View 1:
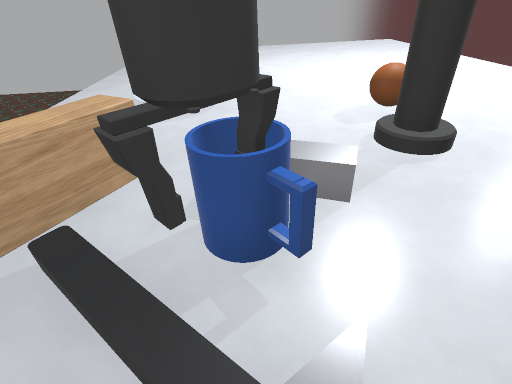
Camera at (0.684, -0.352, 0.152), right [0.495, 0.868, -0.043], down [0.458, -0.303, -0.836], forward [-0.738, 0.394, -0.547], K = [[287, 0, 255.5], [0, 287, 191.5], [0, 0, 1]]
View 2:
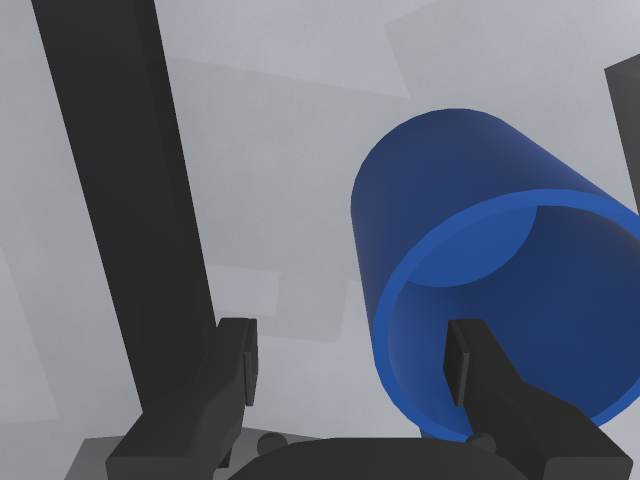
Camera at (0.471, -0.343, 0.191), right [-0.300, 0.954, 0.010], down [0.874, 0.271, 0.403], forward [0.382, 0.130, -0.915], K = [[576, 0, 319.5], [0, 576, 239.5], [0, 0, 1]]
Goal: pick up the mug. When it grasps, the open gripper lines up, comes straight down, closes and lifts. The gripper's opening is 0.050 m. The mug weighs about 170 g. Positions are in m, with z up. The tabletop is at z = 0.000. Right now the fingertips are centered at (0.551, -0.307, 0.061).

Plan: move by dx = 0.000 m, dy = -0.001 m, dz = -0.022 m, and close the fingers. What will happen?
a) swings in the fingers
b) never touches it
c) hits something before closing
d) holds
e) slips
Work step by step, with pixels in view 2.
Open fingertips: (259, 302) and (425, 302)
Their height above the table: 0.039 m
Way in: clear.
The fingers overlap it by 0.043 m from their tips.
Width at the pads: 0.008 m
Once gripped, the pads press on it about 5° from head-on.
Weight: about 170 g
Center of mass: (467, 266), 0.028 m horizontally from the middle of where it's gripped
The pads can hold that.
Answer: d

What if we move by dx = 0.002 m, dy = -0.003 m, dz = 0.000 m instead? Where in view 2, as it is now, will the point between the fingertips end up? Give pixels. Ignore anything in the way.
(338, 348)

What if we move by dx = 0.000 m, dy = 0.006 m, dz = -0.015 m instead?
(366, 318)

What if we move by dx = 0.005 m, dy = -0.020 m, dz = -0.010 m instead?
(276, 320)

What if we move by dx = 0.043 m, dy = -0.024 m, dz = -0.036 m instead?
(239, 367)

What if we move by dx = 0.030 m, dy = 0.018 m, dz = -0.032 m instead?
(366, 375)

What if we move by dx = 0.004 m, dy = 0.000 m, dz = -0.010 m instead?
(345, 335)

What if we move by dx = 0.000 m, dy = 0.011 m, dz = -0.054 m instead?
(371, 264)
